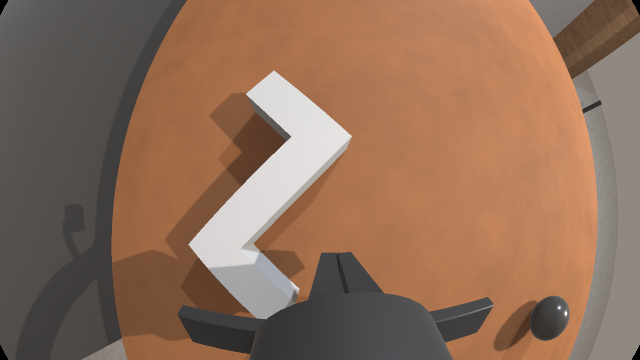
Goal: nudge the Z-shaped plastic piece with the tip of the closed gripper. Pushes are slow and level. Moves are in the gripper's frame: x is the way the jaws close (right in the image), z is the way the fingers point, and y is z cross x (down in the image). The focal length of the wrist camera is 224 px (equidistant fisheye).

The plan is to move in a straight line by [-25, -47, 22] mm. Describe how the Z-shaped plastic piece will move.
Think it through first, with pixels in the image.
The push goes from [335, 260] to [290, 164].
In the image, it goes mostly up.
The center of mass is at [269, 194].
The push's line passes right of the center of mass.
Pushing up, right of the center of mass, turns it counterclockwise.
Answer: It slides, and turns counterclockwise by about 15° (seen from above).
